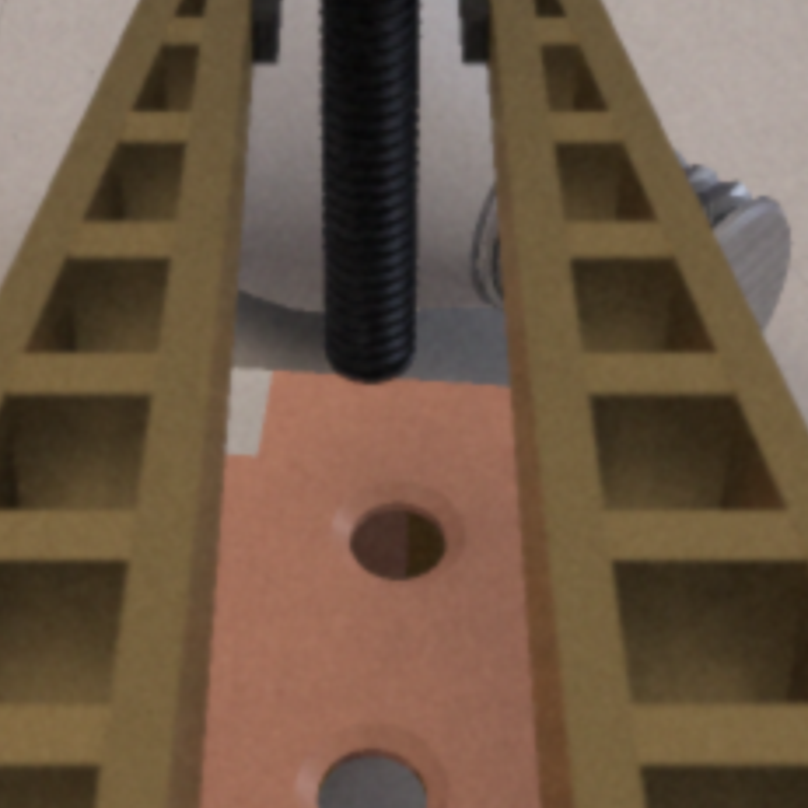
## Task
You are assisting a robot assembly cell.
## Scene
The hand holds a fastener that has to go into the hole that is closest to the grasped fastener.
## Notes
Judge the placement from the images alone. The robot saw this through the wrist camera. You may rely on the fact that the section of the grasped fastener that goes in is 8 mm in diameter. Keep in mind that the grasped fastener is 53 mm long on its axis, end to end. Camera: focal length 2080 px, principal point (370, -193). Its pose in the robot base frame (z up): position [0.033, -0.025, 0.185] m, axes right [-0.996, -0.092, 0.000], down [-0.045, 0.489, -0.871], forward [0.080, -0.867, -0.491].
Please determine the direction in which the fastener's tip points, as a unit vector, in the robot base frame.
[0.00, 0.00, -1.00]
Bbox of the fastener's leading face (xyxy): [325, 322, 414, 386]
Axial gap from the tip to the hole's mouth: 23.7 mm

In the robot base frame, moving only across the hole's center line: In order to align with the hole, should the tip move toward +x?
No

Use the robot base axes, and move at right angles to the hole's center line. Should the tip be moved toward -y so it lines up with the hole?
Yes
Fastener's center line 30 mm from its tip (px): (370, 70)
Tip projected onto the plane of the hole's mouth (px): (370, 547)

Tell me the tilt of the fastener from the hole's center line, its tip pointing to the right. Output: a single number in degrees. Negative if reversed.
0
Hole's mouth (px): (398, 532)

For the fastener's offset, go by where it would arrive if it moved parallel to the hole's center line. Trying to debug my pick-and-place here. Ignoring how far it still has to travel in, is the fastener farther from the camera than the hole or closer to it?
Closer

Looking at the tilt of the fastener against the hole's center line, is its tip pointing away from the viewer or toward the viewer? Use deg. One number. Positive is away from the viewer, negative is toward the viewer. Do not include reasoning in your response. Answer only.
0
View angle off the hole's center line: 41 deg
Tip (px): (370, 354)
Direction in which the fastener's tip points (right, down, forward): [0.00, 0.87, 0.49]
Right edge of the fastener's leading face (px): (414, 354)

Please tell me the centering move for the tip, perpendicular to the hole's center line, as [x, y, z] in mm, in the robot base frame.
[-2.4, -1.9, 0.0]
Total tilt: 0 deg
